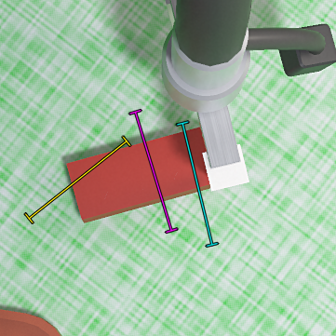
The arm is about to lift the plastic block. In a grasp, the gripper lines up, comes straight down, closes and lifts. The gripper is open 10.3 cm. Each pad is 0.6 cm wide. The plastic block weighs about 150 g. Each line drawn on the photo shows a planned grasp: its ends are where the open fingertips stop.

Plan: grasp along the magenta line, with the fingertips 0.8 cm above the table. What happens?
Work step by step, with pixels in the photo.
Open fingertips: (135, 112) and (171, 230)
Way in: clear.
The fingers overlap it by 2.0 cm from their tips.
Width at the pads: 4.7 cm
Once gripped, the pads press on it head-on.
Weight: about 150 g
Center of mass: (149, 173), 0.4 cm horizontally from the middle of where it's gripped
The pads can hold that.
Answer: It's held firmly, and lifts cleanly.
